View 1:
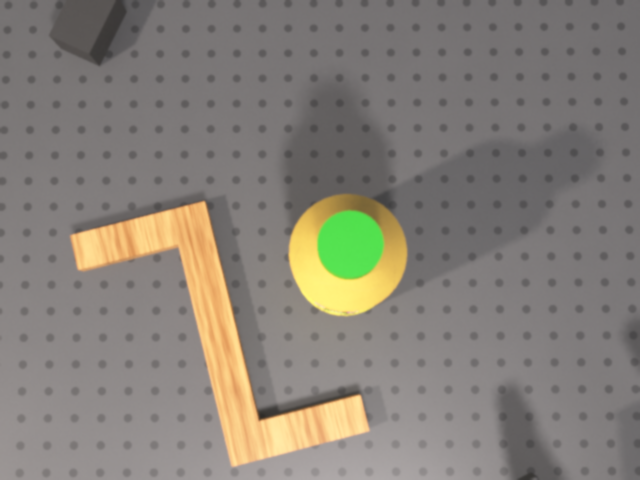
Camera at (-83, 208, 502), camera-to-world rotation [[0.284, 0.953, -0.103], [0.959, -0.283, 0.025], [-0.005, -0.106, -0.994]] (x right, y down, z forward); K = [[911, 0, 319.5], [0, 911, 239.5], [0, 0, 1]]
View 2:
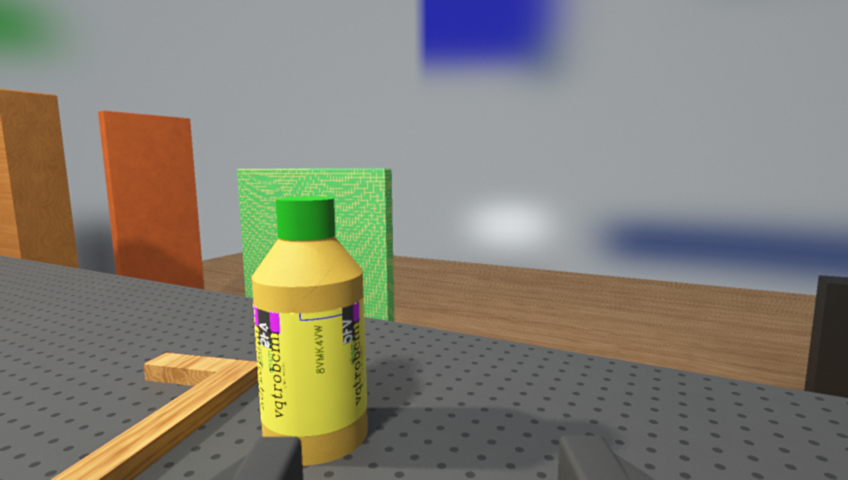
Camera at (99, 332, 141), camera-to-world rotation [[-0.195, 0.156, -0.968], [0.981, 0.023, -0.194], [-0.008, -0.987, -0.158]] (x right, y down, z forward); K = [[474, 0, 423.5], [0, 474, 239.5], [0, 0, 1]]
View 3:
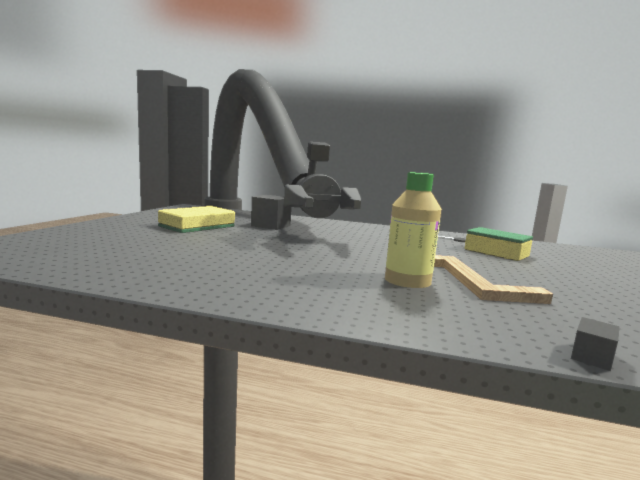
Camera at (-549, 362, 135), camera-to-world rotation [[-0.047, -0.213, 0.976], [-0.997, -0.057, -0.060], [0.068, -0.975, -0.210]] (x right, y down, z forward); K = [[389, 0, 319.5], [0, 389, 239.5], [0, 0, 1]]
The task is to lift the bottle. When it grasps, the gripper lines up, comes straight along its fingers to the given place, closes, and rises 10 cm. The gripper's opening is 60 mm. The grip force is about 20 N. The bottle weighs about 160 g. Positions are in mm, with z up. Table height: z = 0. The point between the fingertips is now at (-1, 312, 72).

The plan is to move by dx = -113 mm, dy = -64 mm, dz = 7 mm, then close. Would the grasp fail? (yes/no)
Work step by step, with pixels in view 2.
Open fingertips: (283, 294) and (405, 293)
Their height above the table: 78 mm
Way in: a finger hits the bottle at (270, 293).
Answer: yes
